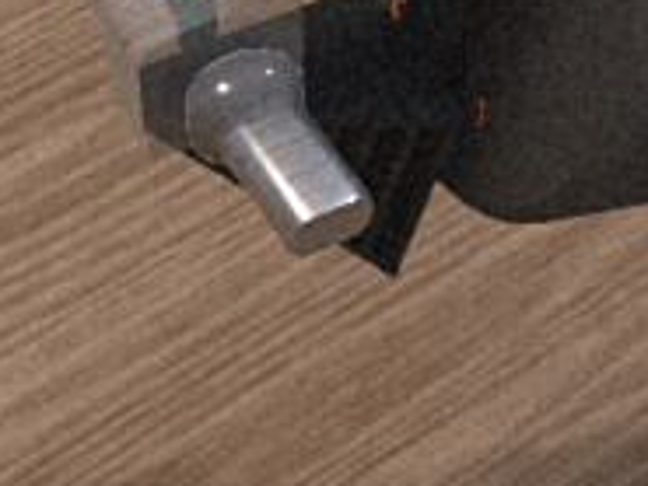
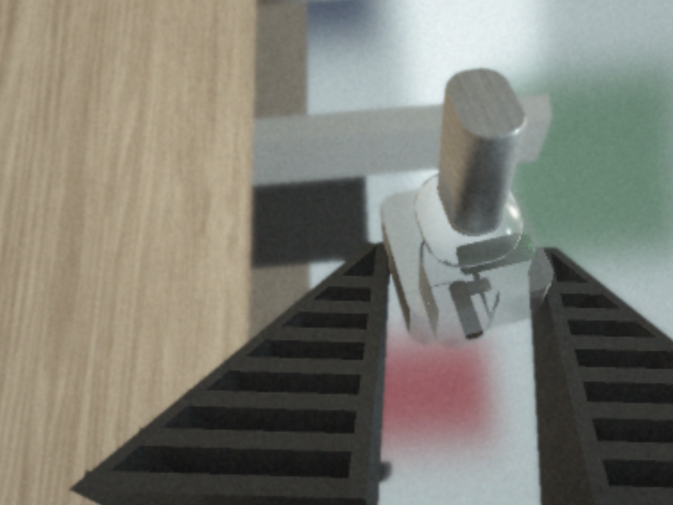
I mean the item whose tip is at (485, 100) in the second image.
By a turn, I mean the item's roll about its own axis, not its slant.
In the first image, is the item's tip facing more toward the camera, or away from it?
toward
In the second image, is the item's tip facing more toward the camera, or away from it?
toward
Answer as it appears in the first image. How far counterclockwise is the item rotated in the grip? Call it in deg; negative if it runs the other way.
+17
